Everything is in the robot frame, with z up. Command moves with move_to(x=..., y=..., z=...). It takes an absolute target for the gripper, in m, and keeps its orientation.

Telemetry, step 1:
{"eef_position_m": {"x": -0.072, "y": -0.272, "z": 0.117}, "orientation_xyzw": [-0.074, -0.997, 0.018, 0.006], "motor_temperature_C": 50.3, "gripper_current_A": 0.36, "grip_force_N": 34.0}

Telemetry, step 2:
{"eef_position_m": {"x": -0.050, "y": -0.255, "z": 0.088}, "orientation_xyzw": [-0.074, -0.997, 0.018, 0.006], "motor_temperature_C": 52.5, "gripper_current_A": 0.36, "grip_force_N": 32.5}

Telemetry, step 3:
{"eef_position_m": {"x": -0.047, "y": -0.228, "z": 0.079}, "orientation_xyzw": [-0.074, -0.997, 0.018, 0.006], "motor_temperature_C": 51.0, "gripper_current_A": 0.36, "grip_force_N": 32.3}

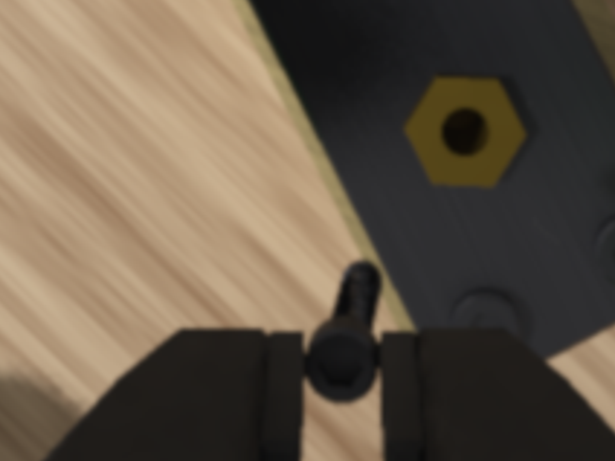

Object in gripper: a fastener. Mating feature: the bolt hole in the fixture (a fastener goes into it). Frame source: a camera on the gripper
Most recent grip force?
32.3 N

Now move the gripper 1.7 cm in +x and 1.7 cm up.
move_to(x=-0.030, y=-0.228, z=0.096)

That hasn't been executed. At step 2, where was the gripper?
{"x": -0.050, "y": -0.255, "z": 0.088}
